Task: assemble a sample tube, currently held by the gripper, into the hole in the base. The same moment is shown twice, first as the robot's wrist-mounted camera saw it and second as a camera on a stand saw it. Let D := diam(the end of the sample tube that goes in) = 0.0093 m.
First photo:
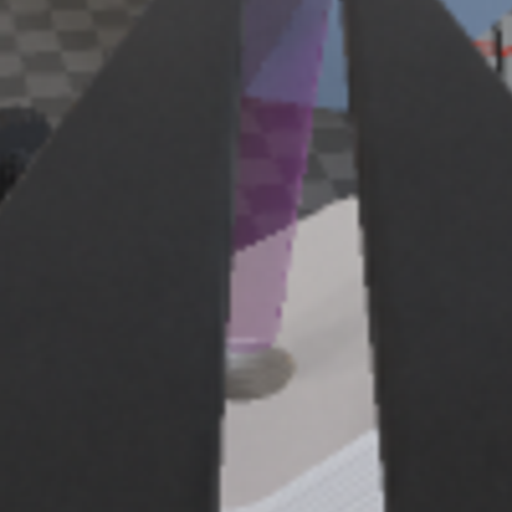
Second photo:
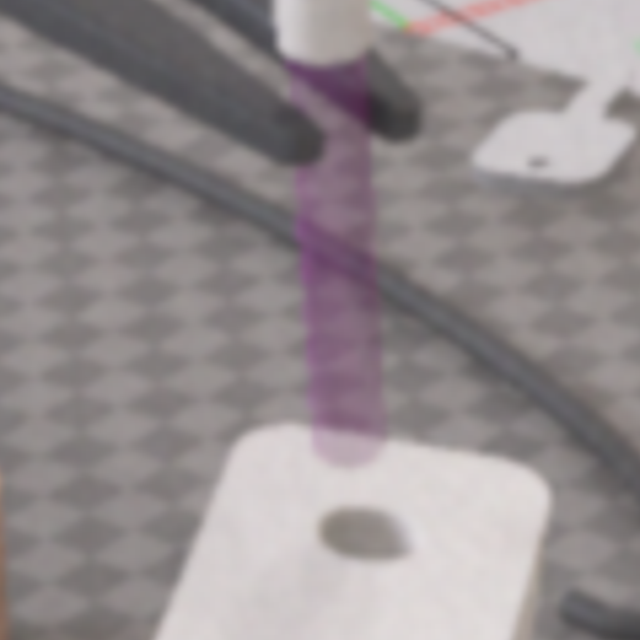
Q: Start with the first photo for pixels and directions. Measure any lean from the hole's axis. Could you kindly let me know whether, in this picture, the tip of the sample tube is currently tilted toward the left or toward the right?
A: The tip is tilted toward the left.
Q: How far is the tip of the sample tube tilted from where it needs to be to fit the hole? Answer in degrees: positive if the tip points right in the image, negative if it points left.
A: -8°
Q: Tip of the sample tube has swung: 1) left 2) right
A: 1
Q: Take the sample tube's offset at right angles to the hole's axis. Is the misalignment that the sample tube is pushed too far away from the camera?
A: No
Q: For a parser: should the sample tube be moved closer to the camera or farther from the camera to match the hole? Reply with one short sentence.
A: It should be moved farther from the camera.
